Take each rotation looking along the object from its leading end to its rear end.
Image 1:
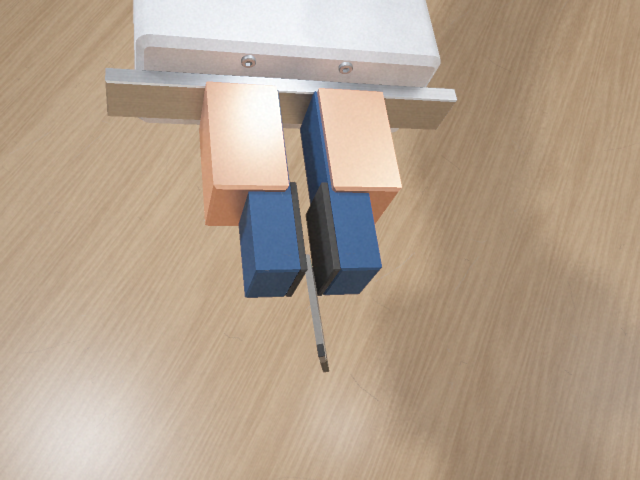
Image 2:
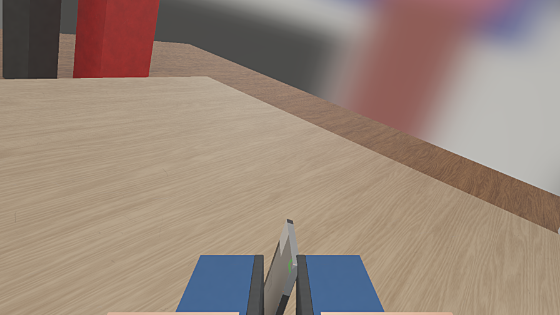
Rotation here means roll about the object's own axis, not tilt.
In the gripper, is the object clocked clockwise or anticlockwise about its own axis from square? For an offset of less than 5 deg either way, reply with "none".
Anticlockwise

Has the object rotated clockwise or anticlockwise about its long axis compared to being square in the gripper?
Anticlockwise
